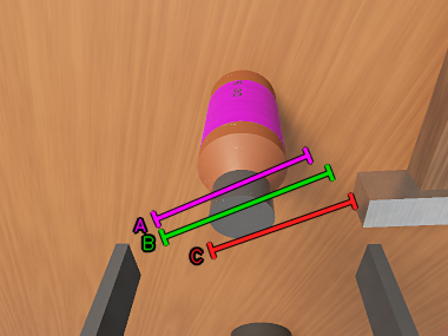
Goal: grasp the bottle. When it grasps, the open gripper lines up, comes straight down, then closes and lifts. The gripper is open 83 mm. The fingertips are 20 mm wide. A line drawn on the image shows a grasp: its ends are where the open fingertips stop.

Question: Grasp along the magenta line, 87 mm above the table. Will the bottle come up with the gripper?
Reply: Yes
